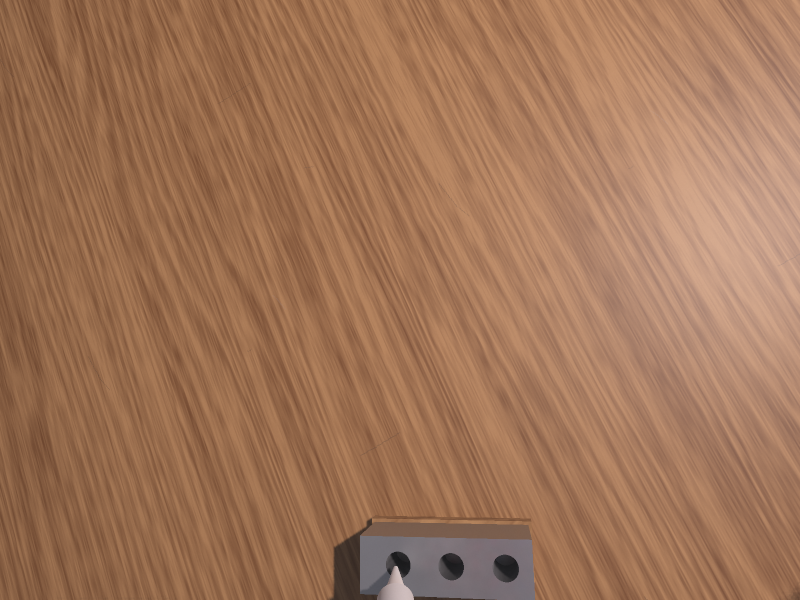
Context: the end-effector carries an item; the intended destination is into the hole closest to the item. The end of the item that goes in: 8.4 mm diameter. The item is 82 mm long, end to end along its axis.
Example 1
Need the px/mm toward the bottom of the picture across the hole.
2.9
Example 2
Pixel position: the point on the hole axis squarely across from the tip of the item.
(396, 566)
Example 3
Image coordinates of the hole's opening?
(398, 564)
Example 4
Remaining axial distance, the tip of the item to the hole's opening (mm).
3 mm
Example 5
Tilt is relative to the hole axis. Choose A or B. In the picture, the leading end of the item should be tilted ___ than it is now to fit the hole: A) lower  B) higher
A
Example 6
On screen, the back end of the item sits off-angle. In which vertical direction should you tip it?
Up
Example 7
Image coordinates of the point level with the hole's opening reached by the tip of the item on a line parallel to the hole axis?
(396, 566)
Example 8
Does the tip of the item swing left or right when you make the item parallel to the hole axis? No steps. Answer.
Right
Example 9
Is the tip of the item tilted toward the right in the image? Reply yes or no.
no
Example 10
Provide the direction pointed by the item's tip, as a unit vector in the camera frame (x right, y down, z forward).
[0.00, 0.00, 1.00]
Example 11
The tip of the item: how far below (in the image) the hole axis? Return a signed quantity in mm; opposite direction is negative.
0
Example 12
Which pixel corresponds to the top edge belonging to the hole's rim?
(398, 551)
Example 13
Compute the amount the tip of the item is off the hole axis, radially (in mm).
1
